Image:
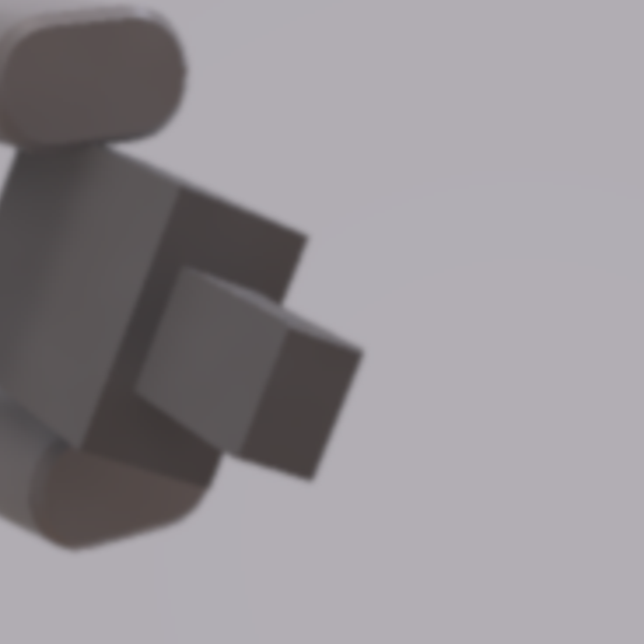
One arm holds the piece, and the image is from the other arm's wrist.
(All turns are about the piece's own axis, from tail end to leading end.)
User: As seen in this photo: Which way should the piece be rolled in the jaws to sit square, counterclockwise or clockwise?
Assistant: Counterclockwise
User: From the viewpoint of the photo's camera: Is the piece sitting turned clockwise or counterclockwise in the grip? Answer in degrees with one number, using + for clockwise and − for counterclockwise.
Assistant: 27
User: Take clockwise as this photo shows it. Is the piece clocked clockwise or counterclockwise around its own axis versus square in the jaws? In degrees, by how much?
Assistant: Clockwise, 27°
